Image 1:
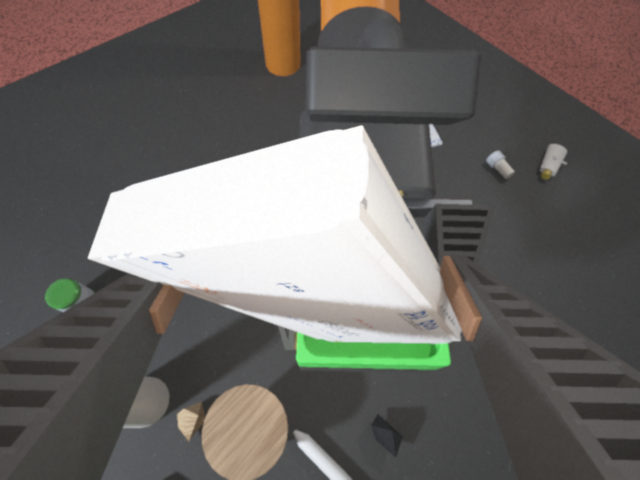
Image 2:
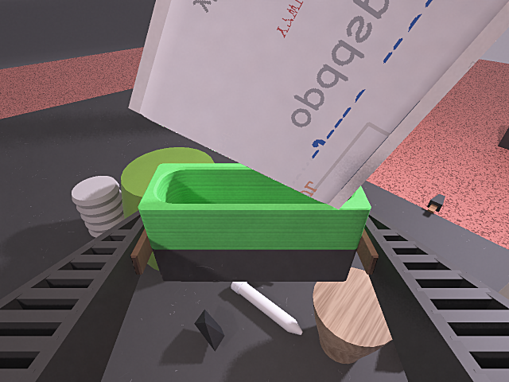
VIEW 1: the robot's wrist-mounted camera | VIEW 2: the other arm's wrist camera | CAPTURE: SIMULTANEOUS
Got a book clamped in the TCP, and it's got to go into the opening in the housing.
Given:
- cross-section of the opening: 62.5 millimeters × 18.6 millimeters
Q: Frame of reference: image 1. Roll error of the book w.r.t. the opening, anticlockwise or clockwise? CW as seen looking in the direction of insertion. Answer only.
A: Clockwise

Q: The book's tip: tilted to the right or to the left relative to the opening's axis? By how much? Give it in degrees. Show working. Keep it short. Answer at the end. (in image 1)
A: Tip at [384, 320]
50 mm back along its center line: [335, 288]
If it were straight, that would be at [414, 282]
The difference has a component of 76.1 px to the left
At about 3.29 px/mm, that's 76.1 / 3.29 = 23.1 mm
Its rear end leans asin(23.1 / 50) = 28° that way, so its tip points to the right
Answer: Right, 28°

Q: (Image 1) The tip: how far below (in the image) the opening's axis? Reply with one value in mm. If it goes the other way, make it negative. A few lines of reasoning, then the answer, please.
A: Tip at [384, 320], opening at [372, 335]
Gap along the axis ≈ 14.7 mm
Pushed straight in, it lands at [378, 328]
Its miss has a component of 7.3 px toward the top of the picture
Scale that way ≈ 2.21 px/mm
Offset = 7.3 / 2.21 = 3.3 mm
Answer: -3.3

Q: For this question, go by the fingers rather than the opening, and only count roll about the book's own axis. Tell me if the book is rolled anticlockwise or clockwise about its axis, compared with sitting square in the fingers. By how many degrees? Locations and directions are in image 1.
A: Clockwise, 4°
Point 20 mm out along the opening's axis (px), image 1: [380, 326]
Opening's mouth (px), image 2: [254, 183]
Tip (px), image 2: [244, 148]
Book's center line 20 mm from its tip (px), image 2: [280, 84]
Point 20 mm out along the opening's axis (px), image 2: [254, 126]
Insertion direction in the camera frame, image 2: [0.00, 0.79, 0.62]
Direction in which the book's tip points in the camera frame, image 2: [-0.46, 0.70, 0.54]
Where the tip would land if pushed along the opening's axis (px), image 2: [245, 189]

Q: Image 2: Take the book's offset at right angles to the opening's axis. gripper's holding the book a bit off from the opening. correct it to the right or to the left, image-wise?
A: to the right

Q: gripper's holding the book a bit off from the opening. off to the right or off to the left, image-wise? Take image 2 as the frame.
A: to the left

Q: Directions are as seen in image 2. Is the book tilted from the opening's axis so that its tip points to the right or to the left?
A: Left

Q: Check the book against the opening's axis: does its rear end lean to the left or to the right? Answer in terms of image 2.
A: Right

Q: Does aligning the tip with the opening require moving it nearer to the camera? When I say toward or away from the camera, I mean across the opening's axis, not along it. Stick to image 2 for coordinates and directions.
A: No

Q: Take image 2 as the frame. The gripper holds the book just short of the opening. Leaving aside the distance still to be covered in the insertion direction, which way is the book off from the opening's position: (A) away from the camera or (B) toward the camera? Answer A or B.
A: B
